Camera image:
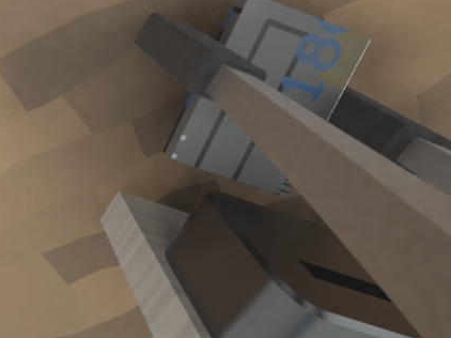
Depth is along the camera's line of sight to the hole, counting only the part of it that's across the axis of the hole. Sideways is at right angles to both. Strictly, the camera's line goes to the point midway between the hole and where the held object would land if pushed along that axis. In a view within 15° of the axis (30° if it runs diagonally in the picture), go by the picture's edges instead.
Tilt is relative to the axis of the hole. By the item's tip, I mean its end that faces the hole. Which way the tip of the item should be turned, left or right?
It should be turned to the left.

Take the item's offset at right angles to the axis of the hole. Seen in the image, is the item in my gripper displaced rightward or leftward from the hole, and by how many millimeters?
Leftward, 19.6 mm

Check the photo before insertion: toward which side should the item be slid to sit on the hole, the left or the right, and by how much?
The right, 19.6 mm

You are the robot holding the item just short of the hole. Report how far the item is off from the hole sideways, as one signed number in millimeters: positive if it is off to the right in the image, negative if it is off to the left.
-19.6 mm

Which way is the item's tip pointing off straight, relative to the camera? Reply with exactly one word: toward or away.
toward

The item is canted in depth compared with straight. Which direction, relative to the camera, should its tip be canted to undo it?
Away from the camera

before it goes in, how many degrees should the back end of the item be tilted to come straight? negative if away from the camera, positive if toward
+3°
